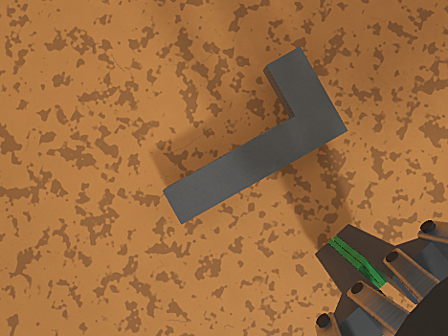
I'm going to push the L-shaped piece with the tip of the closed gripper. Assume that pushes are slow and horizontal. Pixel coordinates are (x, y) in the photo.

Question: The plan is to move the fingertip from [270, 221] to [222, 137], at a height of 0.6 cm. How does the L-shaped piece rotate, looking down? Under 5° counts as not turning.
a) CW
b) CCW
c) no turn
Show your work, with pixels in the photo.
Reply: In the photo, it goes mostly up.
The center of mass is at [263, 141].
The push's line passes left of the center of mass.
Pushing up, left of the center of mass, turns it clockwise.
Answer: a
